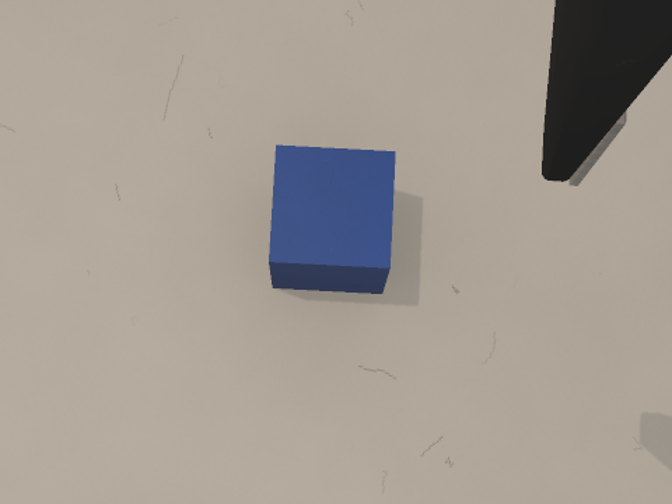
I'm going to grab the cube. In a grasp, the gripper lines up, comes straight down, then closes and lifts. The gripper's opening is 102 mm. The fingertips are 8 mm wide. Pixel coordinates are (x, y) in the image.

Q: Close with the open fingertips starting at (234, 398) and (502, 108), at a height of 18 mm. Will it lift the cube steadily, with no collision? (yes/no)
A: no
